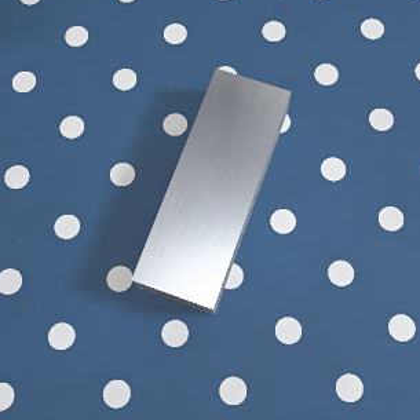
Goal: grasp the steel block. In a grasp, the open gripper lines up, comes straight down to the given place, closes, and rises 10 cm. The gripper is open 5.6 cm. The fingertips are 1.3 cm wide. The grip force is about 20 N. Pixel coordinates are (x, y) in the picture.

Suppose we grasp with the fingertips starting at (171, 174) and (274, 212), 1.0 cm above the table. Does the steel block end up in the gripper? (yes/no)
yes
